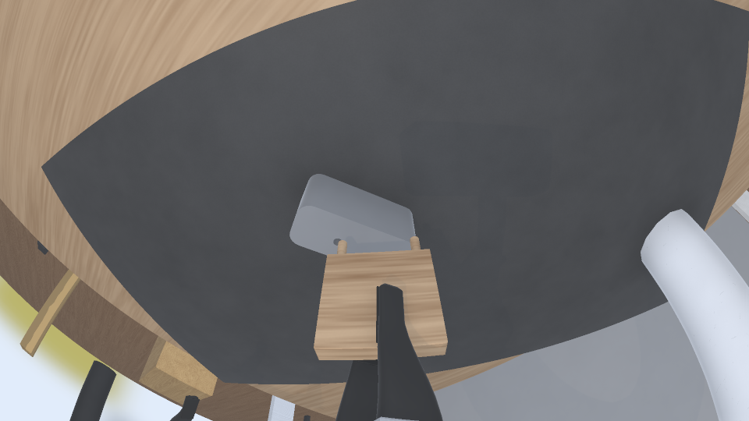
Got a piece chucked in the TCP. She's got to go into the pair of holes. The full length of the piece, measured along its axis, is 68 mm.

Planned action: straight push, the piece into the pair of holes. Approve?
No. Turn the piece 29.0° clockwise, as seen from its back end. Shift the piece 5.8 mm left and 17.9 mm away from the camera. Then guide it straight in.
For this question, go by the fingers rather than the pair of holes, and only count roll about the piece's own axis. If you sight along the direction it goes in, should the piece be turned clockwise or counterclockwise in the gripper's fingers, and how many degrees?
Clockwise, 29.0 degrees
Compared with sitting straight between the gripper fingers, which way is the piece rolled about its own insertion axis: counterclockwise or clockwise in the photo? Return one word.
counterclockwise
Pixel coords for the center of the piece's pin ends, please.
(378,241)
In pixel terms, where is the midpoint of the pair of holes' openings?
(367,252)
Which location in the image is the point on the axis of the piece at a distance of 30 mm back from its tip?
(379,282)
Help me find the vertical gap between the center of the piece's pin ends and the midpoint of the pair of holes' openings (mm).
10.2 mm
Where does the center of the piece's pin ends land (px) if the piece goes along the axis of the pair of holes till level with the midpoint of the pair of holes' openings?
(378,229)
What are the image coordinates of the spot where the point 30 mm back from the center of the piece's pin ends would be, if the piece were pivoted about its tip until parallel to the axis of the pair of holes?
(378,283)
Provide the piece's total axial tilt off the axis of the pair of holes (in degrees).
0.8°
